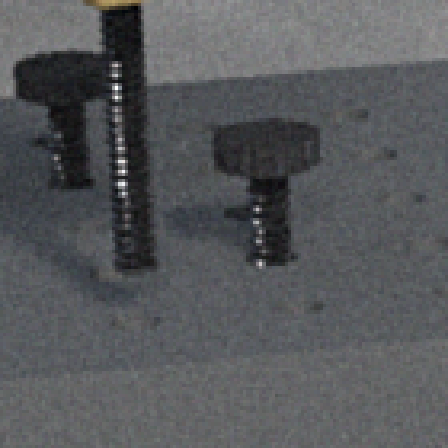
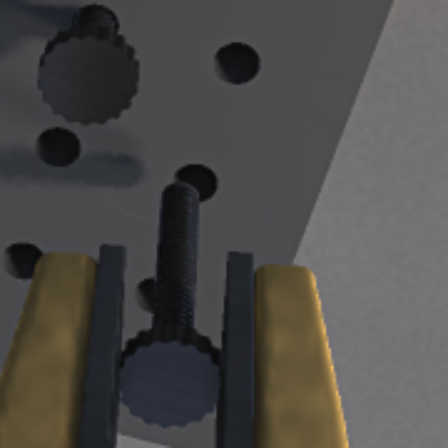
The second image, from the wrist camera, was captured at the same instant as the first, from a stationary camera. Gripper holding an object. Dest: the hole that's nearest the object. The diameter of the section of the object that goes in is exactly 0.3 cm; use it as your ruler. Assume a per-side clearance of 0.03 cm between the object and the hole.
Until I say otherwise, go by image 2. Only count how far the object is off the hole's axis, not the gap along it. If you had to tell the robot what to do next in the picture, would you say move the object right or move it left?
I'd say move it right.
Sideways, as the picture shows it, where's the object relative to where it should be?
Too far left
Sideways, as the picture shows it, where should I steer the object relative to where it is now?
Further right
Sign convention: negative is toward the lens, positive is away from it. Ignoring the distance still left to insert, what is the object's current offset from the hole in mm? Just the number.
-0.7
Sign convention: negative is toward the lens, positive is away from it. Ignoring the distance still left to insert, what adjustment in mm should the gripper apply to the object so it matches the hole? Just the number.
0.7
